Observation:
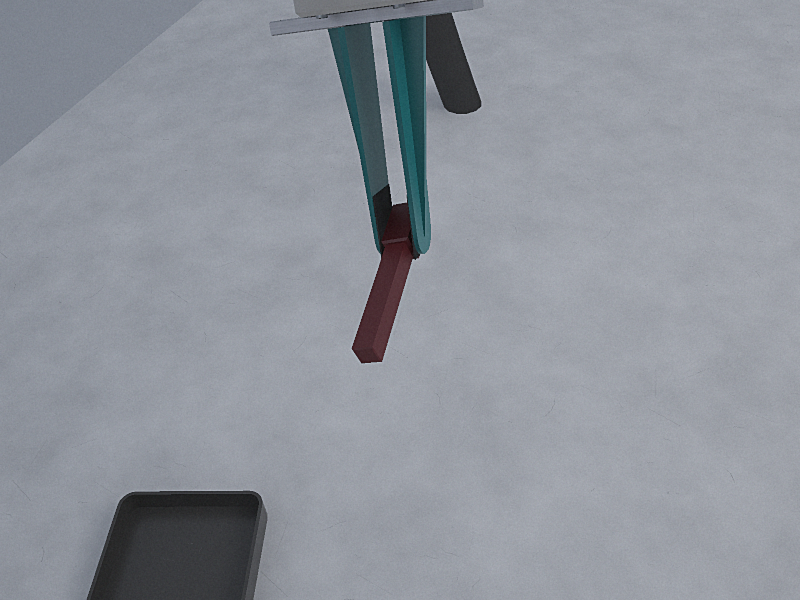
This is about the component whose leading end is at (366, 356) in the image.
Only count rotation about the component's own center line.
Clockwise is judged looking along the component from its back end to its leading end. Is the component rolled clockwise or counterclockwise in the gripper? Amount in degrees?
Clockwise, 9.0 degrees
